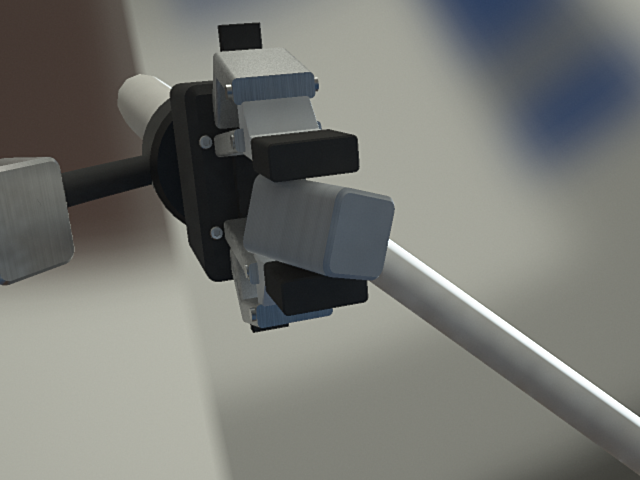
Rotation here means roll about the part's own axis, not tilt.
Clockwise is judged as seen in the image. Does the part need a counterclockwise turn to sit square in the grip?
yes

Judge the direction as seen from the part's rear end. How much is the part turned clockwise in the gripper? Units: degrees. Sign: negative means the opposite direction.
-19

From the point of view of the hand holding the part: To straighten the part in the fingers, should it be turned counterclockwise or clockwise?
clockwise
